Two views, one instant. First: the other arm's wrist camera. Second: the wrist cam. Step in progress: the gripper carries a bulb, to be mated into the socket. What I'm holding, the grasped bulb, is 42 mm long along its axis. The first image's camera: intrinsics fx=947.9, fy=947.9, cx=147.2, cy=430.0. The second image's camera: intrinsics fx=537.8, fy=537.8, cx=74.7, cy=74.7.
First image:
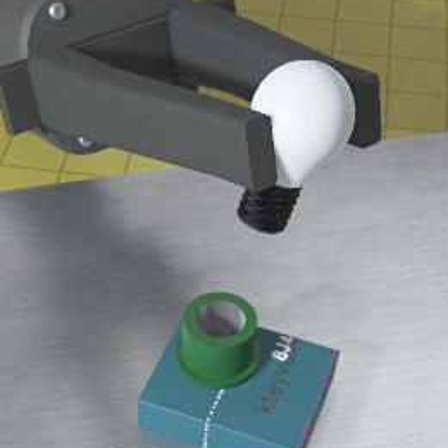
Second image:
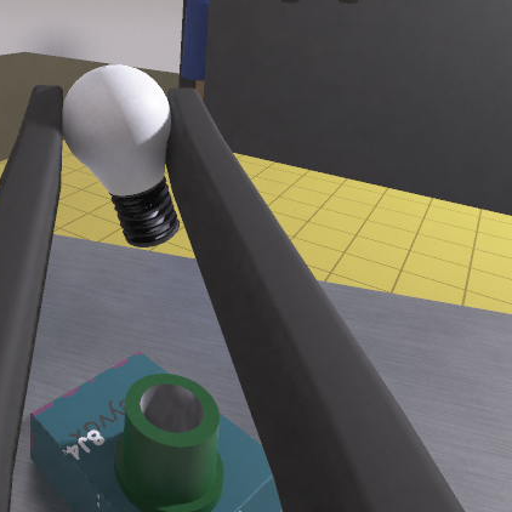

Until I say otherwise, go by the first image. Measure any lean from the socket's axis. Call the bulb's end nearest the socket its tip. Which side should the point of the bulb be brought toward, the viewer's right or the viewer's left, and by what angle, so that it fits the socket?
The viewer's right, 14°
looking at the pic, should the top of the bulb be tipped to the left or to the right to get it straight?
left
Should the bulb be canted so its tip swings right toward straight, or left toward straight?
Right
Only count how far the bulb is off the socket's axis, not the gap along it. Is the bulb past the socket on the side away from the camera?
No
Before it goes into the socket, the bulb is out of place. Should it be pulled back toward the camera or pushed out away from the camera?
Pushed out
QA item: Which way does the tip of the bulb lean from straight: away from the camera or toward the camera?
The tip leans 14° toward the camera.
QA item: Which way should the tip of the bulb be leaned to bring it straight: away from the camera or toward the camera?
The tip should be leaned 14° away from the camera.
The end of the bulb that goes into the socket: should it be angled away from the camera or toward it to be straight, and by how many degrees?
Away from the camera, 14°
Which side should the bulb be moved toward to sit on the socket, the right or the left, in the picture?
left
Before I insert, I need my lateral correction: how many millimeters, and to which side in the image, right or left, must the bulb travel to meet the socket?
8.6 mm, left
